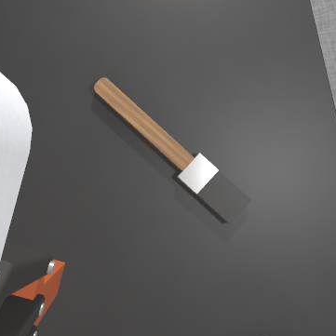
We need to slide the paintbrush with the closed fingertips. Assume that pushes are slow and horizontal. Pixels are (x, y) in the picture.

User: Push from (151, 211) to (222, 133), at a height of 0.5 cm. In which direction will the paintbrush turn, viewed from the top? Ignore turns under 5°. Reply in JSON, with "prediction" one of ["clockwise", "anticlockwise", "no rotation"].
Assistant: {"prediction": "anticlockwise"}
